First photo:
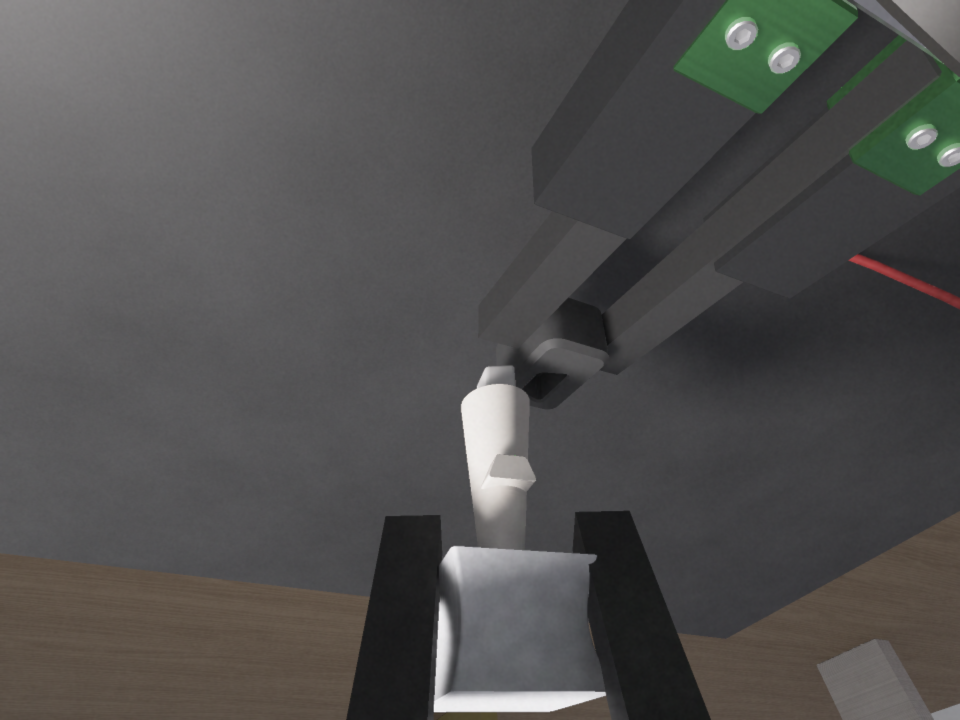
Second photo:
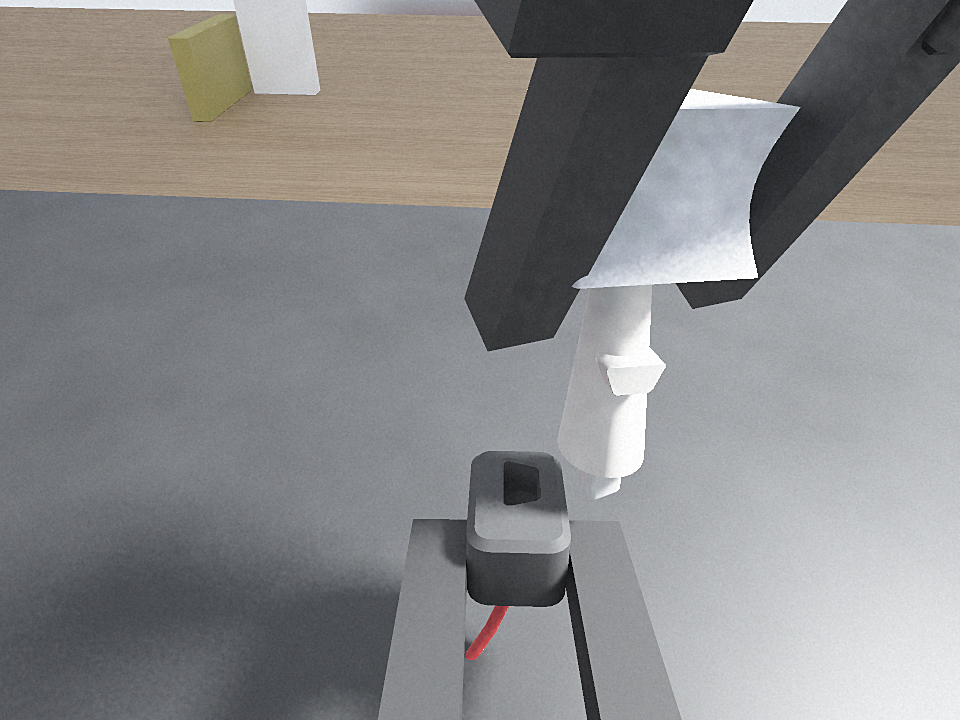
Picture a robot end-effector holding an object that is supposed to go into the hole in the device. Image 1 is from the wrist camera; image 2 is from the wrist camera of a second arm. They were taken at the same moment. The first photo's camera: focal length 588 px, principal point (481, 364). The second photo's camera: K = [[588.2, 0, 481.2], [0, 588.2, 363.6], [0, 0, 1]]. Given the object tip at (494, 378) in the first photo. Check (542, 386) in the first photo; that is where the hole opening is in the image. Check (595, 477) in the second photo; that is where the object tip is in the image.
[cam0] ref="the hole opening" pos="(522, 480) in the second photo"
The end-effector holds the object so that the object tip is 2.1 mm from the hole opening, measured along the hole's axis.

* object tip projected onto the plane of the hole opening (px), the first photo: (493, 371)
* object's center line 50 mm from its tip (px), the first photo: (503, 582)
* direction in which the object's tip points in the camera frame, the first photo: [-0.02, -0.82, 0.58]
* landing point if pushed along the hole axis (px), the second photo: (594, 485)
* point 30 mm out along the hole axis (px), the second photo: (528, 353)
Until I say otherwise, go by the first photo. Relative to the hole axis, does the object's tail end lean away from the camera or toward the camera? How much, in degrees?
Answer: 0 degrees
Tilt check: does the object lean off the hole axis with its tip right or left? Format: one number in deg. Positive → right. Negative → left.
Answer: 0
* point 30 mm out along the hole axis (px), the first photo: (552, 493)
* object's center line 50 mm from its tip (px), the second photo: (627, 238)
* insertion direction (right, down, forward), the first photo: [-0.03, -0.82, 0.57]
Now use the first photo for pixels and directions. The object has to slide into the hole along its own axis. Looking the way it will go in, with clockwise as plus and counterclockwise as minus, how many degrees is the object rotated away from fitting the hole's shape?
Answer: -12°
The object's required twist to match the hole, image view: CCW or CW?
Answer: CW
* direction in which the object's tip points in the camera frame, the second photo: [-0.01, 0.87, 0.49]
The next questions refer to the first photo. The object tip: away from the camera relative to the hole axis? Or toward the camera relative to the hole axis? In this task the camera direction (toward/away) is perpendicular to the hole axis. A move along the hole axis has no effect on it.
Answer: toward
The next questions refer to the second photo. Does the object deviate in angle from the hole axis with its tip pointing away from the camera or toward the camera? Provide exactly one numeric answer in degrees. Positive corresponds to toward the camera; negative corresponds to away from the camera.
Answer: 0
